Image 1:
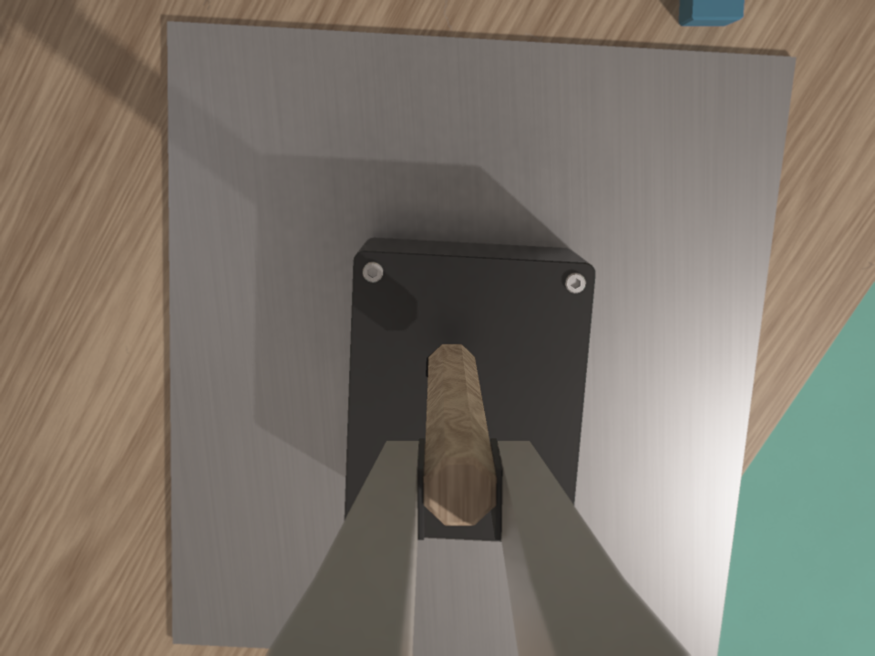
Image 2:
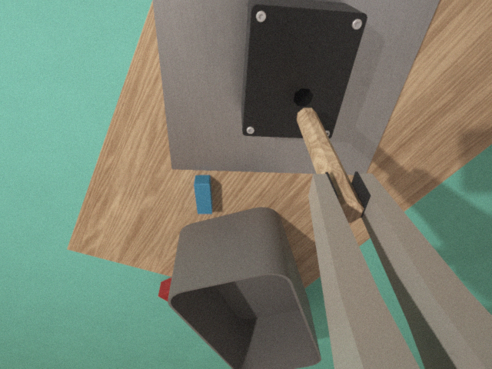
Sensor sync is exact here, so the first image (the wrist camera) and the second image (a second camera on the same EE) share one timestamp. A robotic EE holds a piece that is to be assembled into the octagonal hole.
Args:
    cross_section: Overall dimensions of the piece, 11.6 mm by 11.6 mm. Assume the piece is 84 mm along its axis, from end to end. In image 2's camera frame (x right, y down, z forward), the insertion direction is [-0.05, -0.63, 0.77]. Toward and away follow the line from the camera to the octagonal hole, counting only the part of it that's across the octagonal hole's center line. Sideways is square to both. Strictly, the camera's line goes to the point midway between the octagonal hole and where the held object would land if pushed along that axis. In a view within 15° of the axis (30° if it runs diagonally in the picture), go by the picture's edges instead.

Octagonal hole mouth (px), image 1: (448, 368)
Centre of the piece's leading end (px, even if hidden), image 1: (451, 365)
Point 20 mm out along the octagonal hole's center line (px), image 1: (449, 387)
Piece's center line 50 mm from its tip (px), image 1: (455, 427)
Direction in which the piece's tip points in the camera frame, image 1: [0.00, -0.20, 0.98]
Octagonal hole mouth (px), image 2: (303, 97)
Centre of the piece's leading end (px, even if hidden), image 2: (306, 115)
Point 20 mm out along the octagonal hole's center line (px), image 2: (309, 111)
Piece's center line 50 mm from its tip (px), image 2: (326, 163)
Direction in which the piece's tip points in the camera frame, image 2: [-0.05, -0.63, 0.77]
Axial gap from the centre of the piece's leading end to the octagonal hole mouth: 16.1 mm
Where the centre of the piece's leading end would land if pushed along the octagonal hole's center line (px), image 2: (301, 104)
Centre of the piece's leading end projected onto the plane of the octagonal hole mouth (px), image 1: (450, 351)

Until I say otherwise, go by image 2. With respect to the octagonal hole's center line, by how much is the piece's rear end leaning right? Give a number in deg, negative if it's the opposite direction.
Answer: 0

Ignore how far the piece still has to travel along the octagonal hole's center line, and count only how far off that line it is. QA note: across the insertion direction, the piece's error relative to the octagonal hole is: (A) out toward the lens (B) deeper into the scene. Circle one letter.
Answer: B

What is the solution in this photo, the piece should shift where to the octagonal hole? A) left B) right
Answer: B

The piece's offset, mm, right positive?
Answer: -3.0 mm

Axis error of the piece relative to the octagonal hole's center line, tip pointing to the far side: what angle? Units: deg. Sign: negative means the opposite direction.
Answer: 0

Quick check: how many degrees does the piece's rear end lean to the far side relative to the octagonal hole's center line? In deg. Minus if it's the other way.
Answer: 0
